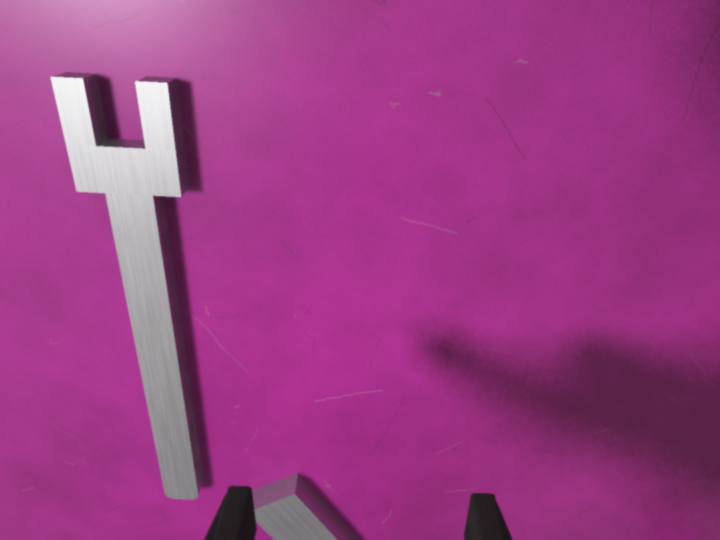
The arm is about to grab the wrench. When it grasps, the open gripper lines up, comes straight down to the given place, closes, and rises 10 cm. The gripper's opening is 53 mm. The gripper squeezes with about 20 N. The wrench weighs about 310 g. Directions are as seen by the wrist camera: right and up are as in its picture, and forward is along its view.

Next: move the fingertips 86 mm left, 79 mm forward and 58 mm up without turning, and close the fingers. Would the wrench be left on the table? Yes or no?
No
